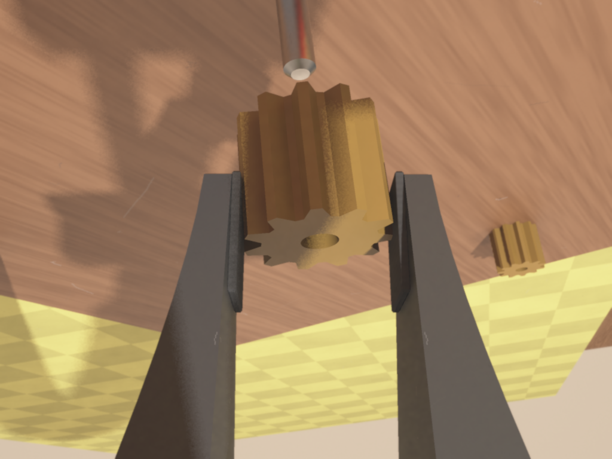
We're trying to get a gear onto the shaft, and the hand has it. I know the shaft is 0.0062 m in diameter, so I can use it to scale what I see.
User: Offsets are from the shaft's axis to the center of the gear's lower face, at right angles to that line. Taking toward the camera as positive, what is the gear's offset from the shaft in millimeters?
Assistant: -1 mm
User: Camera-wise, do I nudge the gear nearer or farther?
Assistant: nearer
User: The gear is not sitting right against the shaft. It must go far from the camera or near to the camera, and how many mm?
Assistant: Near to the camera, by 1 mm.
